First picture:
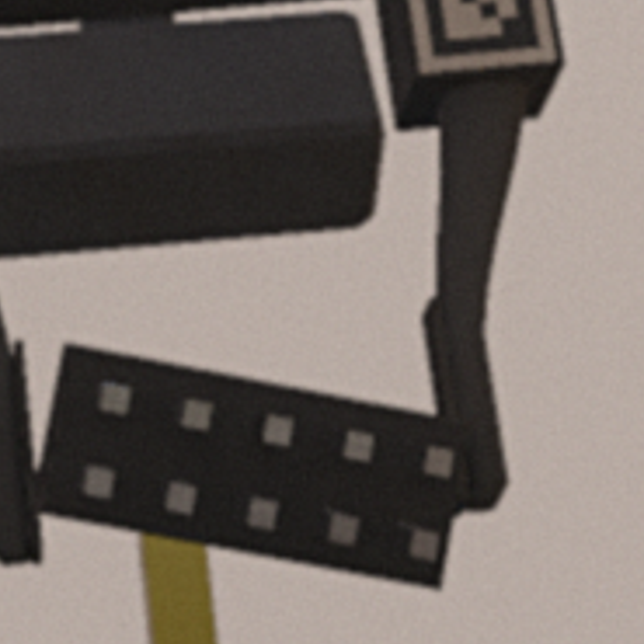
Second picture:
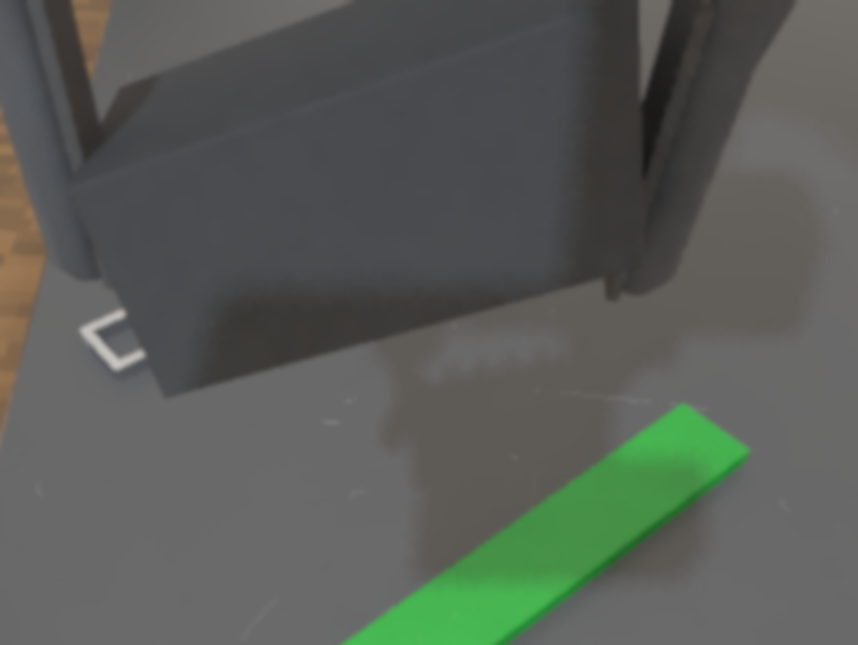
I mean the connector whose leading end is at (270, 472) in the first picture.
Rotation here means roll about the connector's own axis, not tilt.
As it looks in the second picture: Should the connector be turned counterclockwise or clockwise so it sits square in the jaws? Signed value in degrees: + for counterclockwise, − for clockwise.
-17
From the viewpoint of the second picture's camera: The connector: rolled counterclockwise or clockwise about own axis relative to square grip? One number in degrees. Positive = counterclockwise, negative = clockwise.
17
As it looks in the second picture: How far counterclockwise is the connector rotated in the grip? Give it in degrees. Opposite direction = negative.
17
